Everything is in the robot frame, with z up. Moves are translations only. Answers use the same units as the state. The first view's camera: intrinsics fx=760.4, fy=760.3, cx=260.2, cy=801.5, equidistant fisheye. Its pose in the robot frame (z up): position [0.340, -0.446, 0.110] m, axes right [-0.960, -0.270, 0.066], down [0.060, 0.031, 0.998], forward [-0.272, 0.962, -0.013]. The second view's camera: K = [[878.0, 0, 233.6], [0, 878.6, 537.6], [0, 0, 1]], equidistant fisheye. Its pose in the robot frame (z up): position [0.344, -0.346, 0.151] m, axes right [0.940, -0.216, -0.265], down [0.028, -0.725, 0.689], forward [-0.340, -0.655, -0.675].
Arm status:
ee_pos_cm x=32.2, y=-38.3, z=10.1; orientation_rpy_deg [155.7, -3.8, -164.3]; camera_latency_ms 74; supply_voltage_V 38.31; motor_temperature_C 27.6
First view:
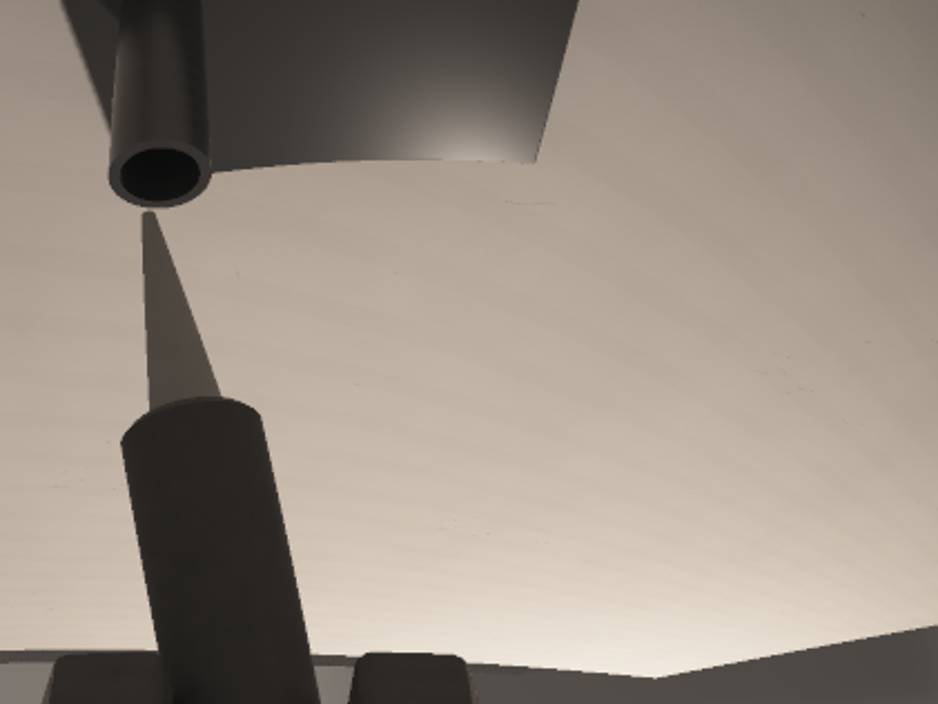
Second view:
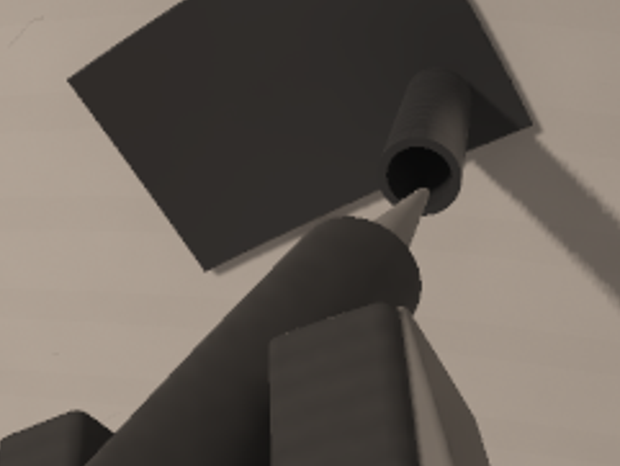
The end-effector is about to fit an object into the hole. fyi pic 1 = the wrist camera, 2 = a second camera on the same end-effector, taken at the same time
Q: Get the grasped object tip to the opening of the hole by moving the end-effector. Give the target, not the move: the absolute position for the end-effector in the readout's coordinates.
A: x=32.1, y=-38.3, z=9.4

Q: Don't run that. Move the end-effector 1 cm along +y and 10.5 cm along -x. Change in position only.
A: x=-10.5, y=1.0, z=0.0
